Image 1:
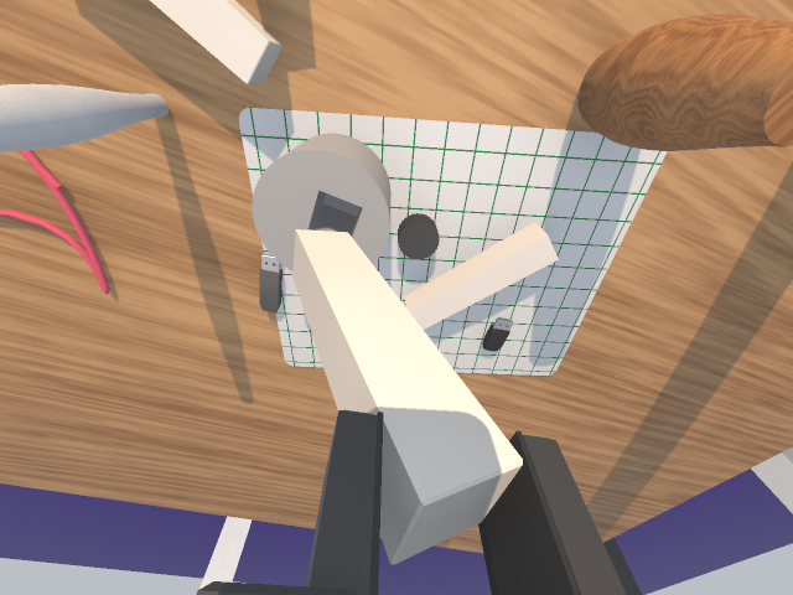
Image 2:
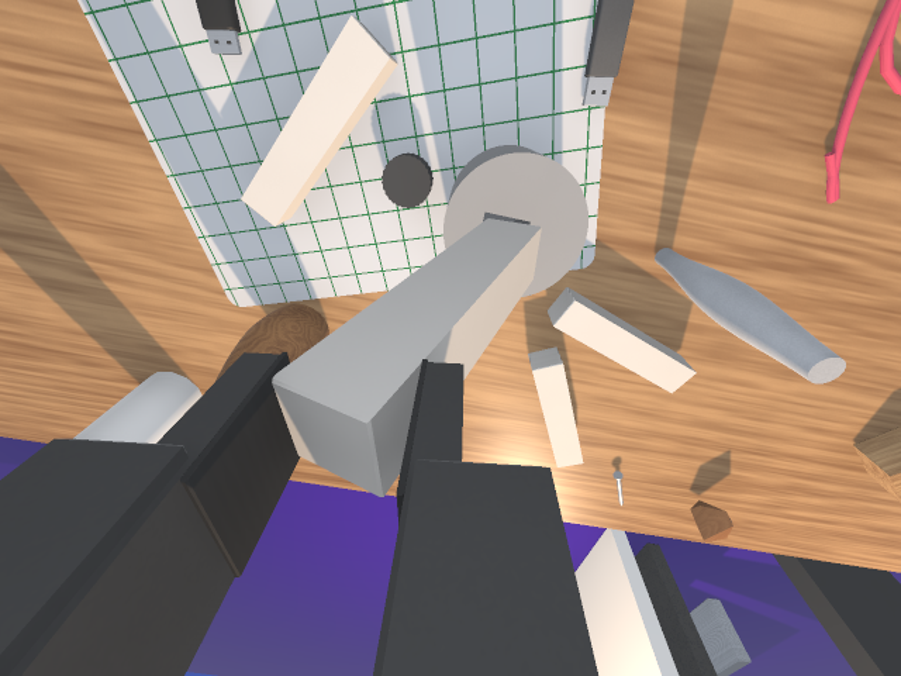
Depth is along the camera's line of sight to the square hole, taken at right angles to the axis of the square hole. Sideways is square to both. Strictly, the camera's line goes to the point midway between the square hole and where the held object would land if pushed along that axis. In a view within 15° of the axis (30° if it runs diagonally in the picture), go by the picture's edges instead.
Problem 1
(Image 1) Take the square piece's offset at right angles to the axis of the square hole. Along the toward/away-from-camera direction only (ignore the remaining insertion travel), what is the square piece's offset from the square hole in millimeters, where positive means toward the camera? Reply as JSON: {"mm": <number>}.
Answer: {"mm": -5.1}

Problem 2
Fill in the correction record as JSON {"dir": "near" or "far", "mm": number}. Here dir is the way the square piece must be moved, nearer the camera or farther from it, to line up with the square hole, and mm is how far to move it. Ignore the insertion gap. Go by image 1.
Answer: {"dir": "near", "mm": 5.1}

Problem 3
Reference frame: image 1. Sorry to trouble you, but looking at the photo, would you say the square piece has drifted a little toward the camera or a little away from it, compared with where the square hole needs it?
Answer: away

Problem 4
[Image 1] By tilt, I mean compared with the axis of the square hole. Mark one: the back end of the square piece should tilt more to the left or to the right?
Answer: left

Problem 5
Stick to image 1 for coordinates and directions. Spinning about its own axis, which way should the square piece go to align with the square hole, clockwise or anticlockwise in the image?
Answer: It should go clockwise.

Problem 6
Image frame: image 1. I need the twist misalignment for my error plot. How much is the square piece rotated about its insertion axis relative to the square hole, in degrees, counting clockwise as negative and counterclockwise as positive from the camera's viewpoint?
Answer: 9°

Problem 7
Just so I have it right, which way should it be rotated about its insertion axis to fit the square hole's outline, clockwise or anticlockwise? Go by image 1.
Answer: Clockwise
